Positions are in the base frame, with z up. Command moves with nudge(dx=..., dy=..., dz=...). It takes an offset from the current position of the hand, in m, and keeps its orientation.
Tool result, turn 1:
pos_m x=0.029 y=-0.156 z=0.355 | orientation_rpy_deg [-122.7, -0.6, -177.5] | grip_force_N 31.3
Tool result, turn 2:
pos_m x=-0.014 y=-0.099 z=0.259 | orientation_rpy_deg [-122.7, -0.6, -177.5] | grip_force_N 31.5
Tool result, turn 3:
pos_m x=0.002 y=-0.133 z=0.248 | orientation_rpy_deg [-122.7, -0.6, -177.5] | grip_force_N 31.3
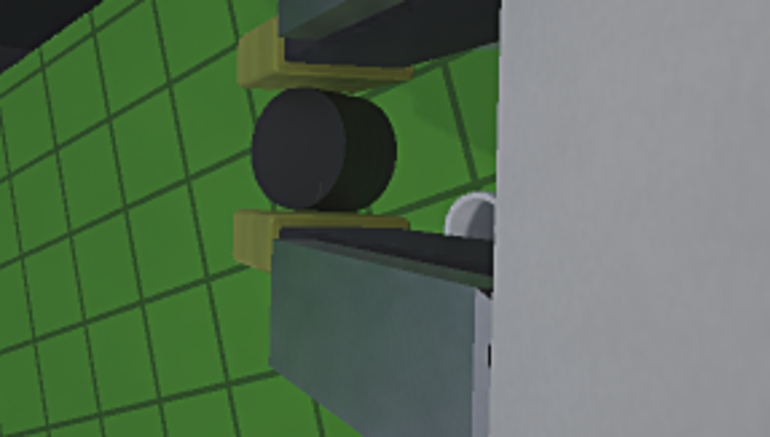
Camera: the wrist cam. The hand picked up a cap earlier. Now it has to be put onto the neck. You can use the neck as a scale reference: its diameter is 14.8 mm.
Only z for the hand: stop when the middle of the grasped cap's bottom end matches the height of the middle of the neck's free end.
nudge(dx=0.000, dy=0.000, dz=-0.028)
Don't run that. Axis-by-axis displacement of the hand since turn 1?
x=-0.027 y=0.023 z=-0.107
